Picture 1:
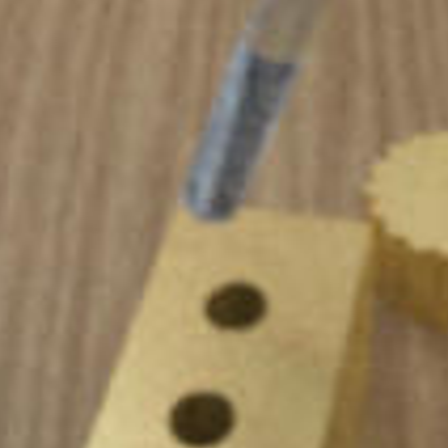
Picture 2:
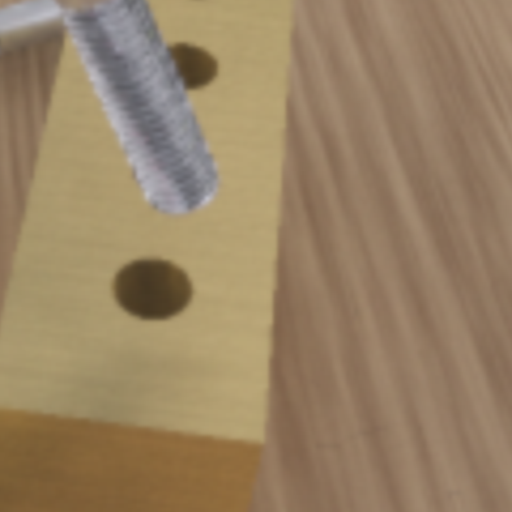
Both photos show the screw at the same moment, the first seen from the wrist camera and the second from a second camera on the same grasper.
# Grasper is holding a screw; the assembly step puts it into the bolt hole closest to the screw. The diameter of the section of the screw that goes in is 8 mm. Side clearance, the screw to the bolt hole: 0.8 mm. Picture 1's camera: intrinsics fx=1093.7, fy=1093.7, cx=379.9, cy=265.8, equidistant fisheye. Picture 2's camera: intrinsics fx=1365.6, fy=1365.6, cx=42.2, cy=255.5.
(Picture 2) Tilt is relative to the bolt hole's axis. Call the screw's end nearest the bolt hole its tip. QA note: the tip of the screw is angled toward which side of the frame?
Right
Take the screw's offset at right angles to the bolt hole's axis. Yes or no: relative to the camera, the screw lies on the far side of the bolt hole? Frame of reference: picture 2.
No
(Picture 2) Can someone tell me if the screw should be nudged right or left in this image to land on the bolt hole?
It should be nudged left.
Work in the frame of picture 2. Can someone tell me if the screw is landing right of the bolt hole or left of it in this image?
It's landing right of it.
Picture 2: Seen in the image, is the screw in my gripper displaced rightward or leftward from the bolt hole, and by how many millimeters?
Rightward, 2.3 mm
